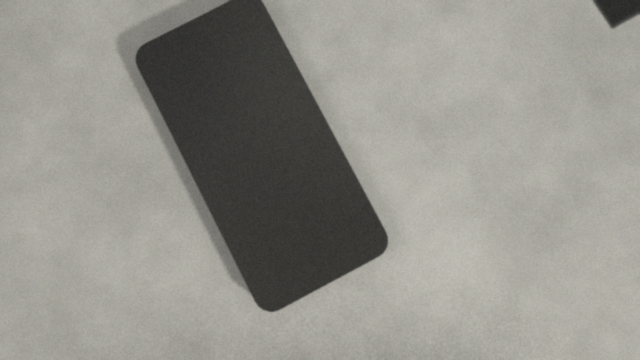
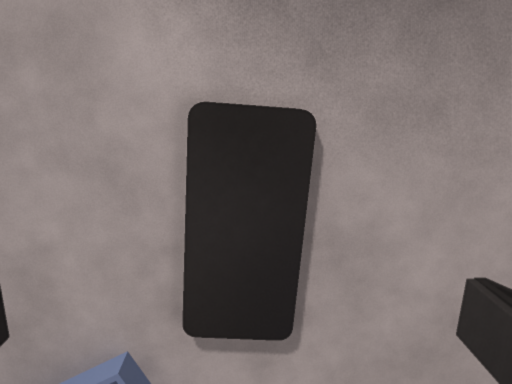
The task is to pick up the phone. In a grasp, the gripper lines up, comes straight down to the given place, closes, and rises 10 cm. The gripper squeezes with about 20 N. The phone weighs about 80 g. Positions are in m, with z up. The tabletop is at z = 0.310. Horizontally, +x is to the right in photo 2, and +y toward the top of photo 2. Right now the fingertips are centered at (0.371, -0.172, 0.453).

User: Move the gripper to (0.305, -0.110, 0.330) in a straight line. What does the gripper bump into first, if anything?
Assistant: Nothing
